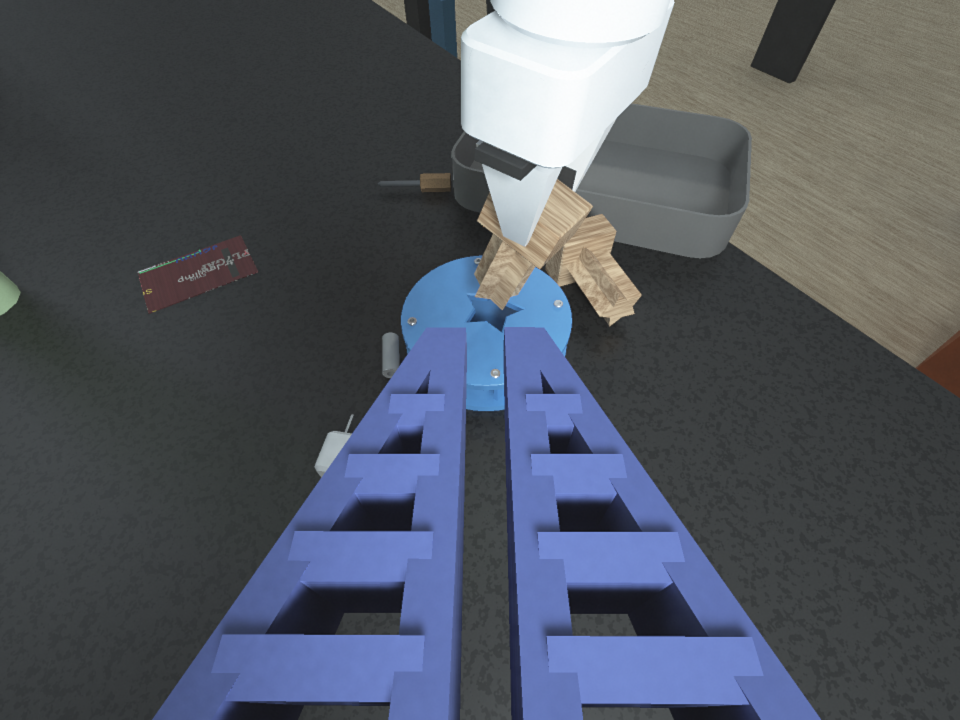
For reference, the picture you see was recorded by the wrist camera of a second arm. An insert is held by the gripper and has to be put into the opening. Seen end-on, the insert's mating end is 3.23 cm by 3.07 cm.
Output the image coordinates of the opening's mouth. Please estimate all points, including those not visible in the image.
(492, 307)
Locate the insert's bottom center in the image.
(494, 289)
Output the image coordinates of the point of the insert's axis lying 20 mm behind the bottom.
(505, 269)
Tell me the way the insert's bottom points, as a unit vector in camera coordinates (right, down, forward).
[-0.33, 0.52, 0.79]
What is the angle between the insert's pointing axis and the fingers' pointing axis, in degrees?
17.1
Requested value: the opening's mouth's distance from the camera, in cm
32.2 cm
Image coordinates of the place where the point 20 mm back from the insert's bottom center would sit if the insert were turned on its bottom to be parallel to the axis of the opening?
(494, 267)
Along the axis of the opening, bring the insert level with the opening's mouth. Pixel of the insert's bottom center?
(493, 306)
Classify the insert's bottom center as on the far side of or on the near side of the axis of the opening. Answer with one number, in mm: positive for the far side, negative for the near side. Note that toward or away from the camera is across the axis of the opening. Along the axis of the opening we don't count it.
+1.2
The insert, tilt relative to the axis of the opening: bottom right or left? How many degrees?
19.9 deg left
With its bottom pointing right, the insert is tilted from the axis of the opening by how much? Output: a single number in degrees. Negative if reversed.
-19.9
